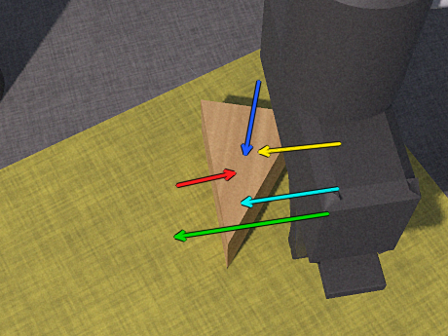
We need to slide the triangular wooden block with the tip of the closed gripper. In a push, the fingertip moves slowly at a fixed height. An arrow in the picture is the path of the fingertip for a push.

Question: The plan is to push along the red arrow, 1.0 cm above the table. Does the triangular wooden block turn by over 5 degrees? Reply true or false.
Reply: false
